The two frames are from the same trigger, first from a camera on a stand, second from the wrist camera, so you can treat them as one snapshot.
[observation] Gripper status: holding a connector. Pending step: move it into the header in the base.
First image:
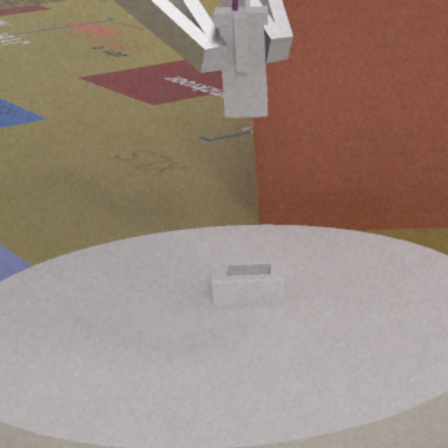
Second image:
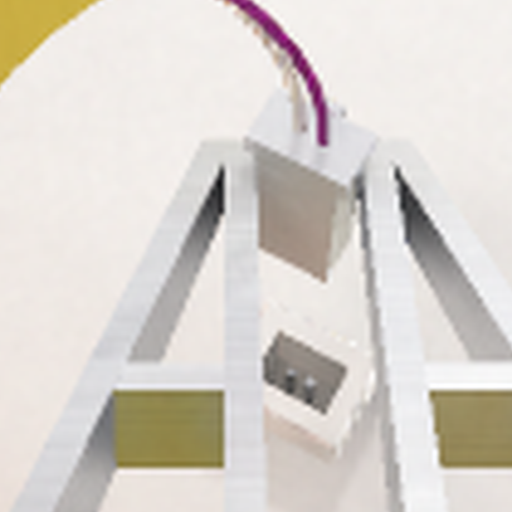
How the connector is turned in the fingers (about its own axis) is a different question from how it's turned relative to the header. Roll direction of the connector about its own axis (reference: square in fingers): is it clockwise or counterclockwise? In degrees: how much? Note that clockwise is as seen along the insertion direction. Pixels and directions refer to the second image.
29° clockwise
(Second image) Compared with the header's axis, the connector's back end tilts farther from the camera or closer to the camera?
farther
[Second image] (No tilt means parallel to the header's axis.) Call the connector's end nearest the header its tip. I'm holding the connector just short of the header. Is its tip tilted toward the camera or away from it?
Toward the camera.
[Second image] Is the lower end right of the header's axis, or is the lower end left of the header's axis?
left
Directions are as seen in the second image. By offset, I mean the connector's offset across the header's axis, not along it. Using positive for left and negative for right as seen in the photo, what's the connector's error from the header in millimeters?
+1 mm
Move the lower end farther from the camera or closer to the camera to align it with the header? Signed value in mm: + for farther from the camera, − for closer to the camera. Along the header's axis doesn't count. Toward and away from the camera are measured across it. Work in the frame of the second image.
-1
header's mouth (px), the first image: (249, 269)
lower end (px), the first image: (246, 113)
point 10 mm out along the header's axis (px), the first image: (245, 215)
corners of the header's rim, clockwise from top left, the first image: (228, 265), (270, 263), (270, 274), (226, 275)
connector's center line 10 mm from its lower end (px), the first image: (243, 54)
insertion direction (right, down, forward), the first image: [0.04, 0.91, 0.40]
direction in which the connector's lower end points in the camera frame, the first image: [0.03, 0.89, 0.45]
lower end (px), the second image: (299, 243)
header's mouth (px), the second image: (301, 371)
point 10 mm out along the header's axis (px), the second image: (305, 332)
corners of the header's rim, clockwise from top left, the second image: (278, 330), (349, 368), (324, 414), (253, 375)
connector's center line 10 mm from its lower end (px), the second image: (306, 182)
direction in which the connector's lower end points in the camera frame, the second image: [-0.02, 0.61, 0.79]
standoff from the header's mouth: 28 mm
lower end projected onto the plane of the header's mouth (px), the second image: (289, 364)
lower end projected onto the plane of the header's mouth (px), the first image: (256, 269)
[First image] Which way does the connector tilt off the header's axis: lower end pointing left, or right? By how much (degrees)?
1° left
